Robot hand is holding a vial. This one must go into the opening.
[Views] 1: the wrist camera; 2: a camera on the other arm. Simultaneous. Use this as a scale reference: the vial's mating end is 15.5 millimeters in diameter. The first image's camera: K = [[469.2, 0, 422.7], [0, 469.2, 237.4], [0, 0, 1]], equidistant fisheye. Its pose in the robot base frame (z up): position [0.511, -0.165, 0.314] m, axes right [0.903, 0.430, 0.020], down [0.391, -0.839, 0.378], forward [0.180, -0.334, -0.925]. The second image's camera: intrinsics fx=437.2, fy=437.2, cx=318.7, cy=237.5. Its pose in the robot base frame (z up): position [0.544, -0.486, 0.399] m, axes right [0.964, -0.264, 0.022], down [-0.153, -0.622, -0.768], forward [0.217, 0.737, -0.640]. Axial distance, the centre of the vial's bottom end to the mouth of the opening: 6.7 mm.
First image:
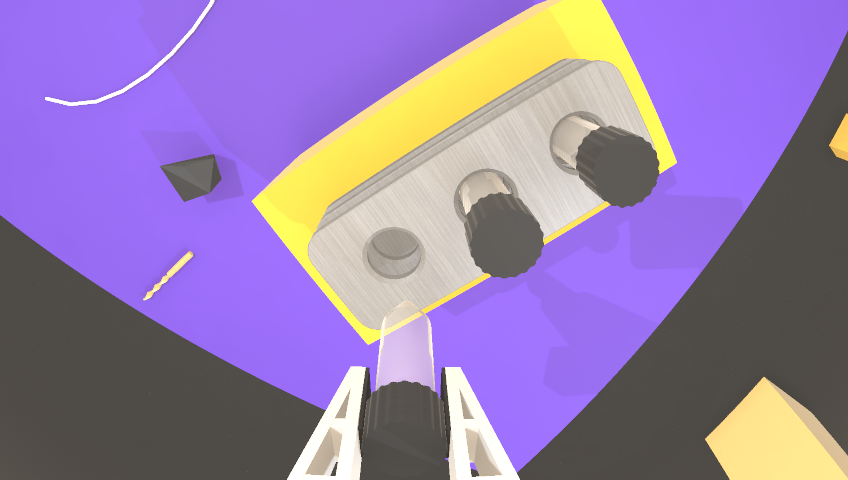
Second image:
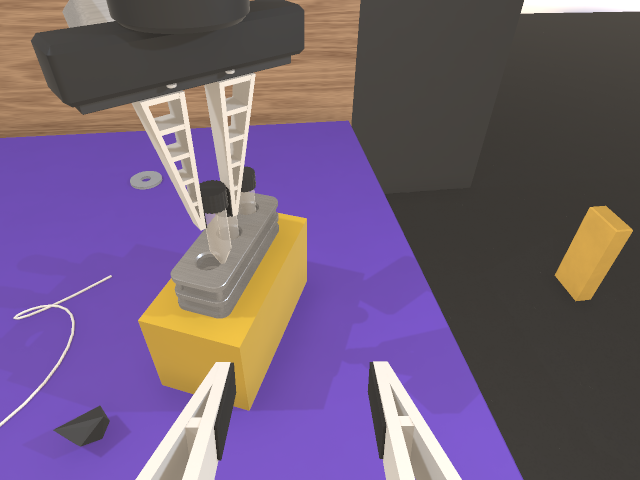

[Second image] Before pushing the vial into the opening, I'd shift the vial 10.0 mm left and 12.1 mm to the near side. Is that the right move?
Not yet. That move goes the wrong way. Move the vial 10.0 mm left and 12.1 mm to the far side. Then slide it straight in.
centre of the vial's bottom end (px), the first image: (406, 305)
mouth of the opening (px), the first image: (393, 256)
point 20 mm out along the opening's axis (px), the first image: (391, 284)
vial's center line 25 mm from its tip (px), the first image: (406, 348)
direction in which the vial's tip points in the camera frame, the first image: [-0.02, -0.38, 0.93]
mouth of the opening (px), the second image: (208, 260)
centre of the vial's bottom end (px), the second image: (222, 262)
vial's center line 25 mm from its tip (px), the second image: (218, 236)
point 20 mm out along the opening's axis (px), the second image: (204, 240)
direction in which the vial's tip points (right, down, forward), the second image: [-0.02, 0.77, 0.64]
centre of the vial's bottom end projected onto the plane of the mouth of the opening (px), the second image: (223, 268)
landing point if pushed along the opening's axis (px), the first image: (407, 295)
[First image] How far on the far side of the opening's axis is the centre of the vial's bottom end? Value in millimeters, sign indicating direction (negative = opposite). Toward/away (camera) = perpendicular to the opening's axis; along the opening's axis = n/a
14.8
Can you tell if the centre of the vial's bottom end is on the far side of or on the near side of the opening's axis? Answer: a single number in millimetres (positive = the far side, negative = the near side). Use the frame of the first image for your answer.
14.8
